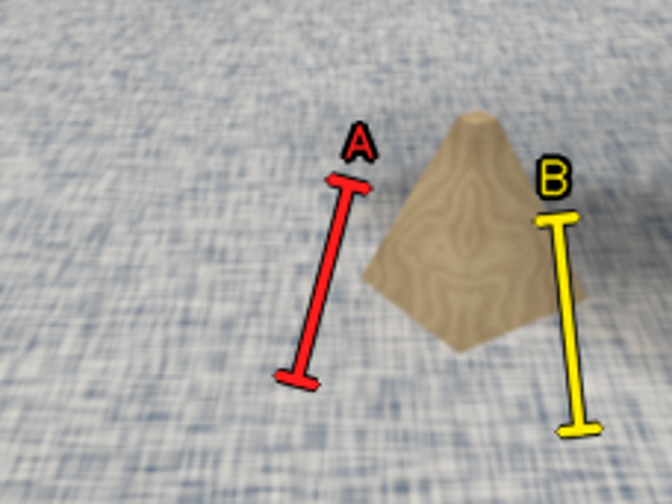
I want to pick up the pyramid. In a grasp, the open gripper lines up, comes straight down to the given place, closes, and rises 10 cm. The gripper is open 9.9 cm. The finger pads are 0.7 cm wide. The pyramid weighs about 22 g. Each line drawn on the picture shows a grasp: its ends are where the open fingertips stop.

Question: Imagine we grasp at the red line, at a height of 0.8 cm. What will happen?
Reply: The fingers miss it, and close on air.
